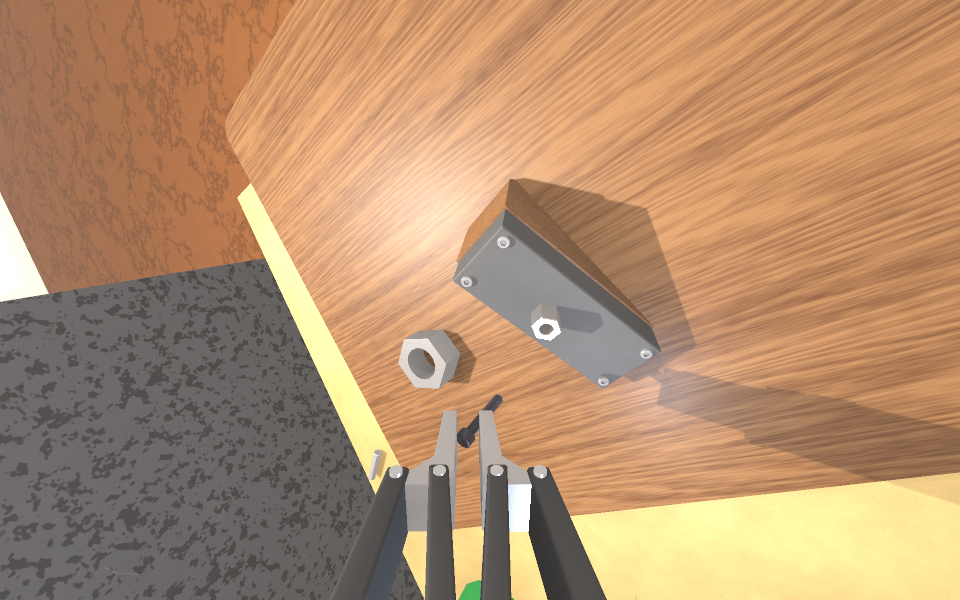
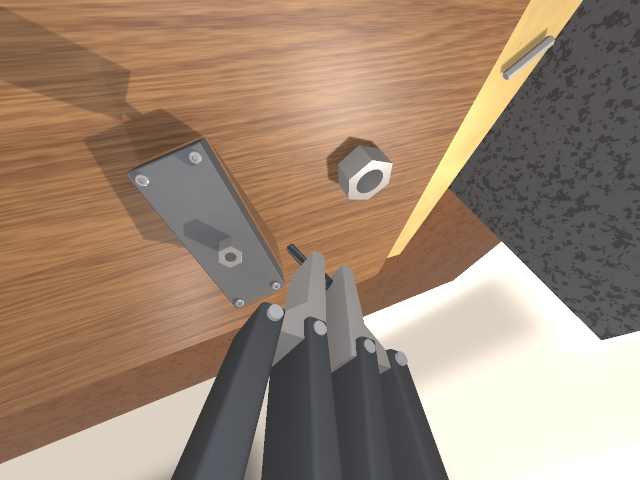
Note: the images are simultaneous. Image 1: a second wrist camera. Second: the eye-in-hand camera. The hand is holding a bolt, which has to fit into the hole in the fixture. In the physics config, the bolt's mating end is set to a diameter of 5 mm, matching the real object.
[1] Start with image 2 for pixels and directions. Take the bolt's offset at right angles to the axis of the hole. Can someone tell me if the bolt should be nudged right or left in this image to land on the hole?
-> It should be nudged left.
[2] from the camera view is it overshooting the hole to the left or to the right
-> to the right
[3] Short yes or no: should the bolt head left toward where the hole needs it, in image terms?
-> Yes
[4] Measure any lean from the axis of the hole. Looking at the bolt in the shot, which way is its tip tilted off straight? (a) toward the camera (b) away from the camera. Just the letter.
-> a
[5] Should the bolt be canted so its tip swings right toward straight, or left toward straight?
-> Right
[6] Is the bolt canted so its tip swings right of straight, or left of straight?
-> Left
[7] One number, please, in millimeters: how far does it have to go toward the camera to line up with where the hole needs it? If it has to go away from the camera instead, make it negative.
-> -14 mm
